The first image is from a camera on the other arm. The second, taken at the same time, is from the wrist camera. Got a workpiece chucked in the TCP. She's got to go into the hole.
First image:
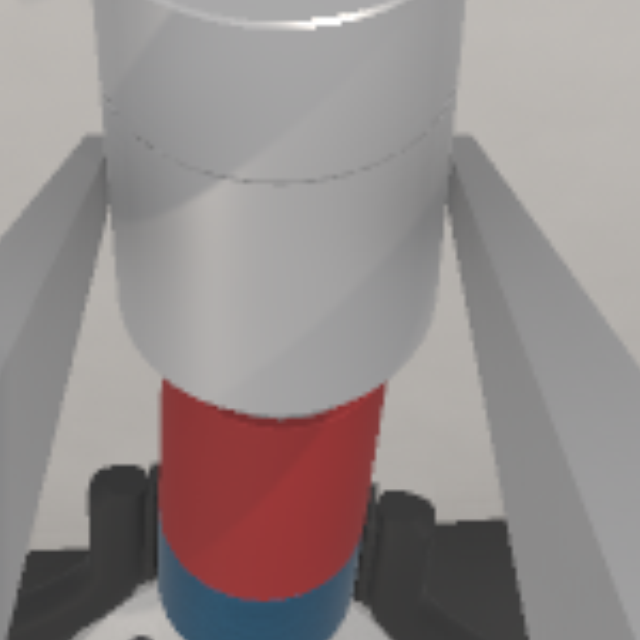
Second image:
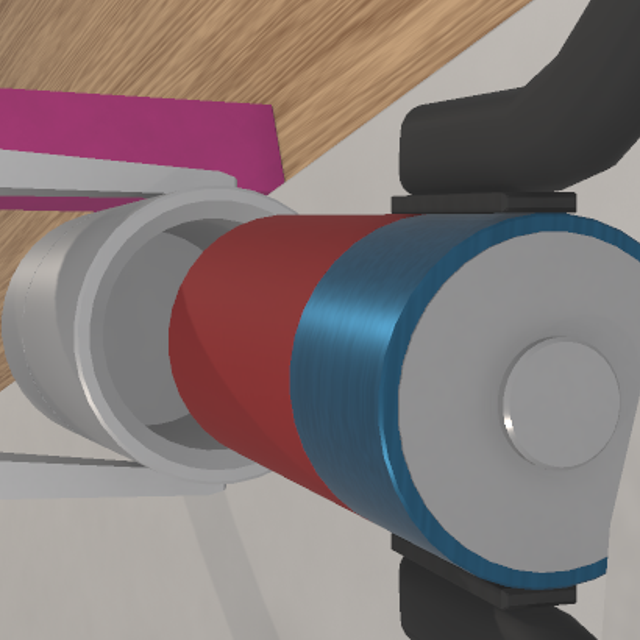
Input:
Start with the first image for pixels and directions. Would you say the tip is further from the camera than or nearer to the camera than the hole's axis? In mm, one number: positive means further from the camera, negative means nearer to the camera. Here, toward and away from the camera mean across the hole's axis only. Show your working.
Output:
The first image: tip at (278, 327), hole at (277, 279)
The second image: tip at (285, 337), hole at (220, 334)
Let g be the gap along the axis, d the offset away from the first image's camera, and s the offset to the right in the first image
s ≈ 0.1 mm
In the first image it looks 5.2 mm out along the axis: 0.64 g - 0.77 d = 5.2
In the second image it looks 6.8 mm out along the axis: 0.32 g + 0.95 d - 0.04 s = 6.8
Solving: g = 11.9 mm, d = 3.1 mm
Final answer: +3.1
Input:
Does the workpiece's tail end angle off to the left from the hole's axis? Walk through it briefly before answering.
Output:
Tip at (278, 327)
50 mm back along its center line: (255, 572)
If it were straight, that would be at (276, 574)
The difference has a component of 21.0 px to the left
At about 7.6 px/mm, that's 21.0 / 7.6 = 2.8 mm
Its tail end leans asin(2.8 / 50) = 3° that way, so its tip points to the right
Final answer: Yes
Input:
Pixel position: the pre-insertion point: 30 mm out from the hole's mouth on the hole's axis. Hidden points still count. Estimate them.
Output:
(276, 449)
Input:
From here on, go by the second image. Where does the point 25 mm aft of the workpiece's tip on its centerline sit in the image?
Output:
(391, 363)
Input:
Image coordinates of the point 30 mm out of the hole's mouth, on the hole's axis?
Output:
(326, 343)
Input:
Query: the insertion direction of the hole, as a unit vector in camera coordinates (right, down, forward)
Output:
[-0.26, 0.06, 0.96]
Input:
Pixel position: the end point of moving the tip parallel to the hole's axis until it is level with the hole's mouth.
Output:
(246, 334)
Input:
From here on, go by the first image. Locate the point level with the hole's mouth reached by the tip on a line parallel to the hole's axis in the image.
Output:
(278, 256)
